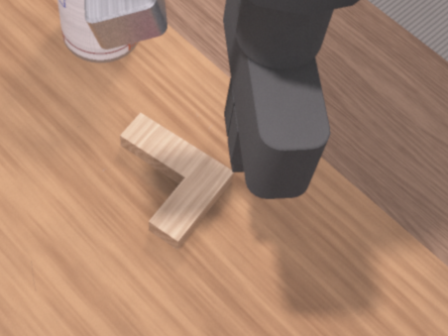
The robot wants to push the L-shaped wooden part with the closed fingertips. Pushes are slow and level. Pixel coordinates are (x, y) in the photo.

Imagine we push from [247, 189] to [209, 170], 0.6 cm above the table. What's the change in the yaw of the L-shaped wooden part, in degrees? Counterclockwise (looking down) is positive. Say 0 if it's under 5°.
21
